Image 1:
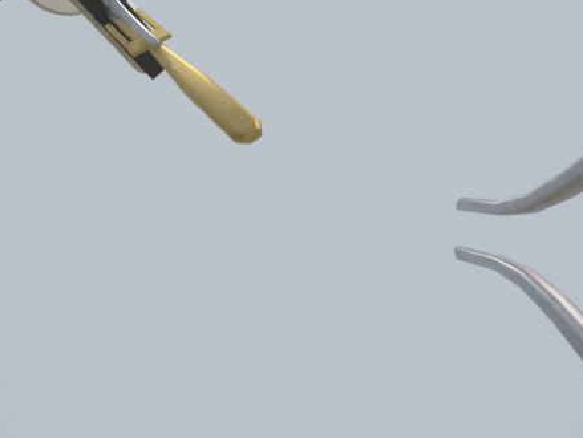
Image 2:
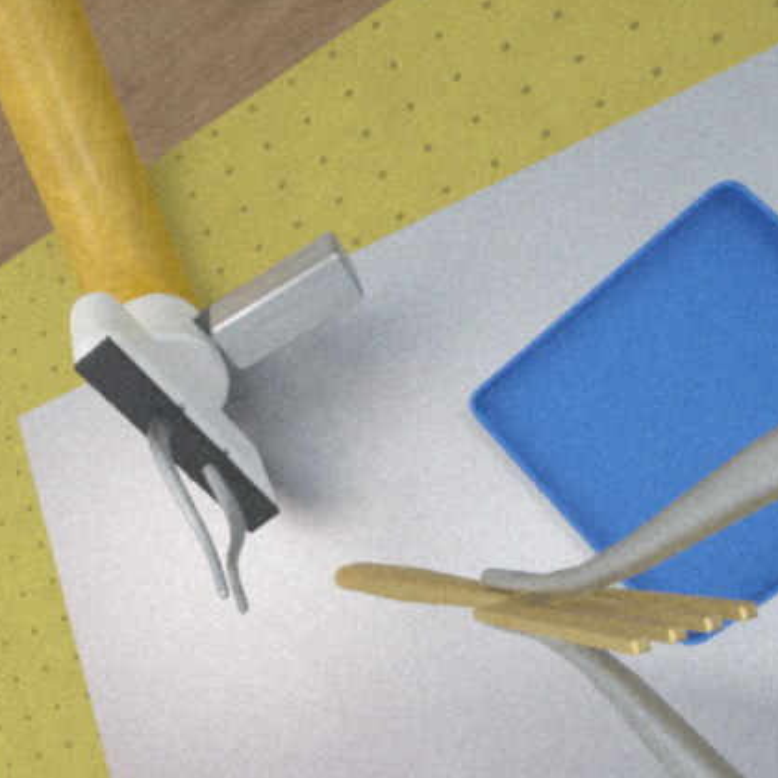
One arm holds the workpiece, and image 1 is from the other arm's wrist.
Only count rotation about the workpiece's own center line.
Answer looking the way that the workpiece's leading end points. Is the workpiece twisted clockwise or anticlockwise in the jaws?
anticlockwise
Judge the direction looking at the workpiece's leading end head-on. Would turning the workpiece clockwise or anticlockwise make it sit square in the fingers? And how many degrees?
15° anticlockwise
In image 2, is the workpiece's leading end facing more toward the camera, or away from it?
away
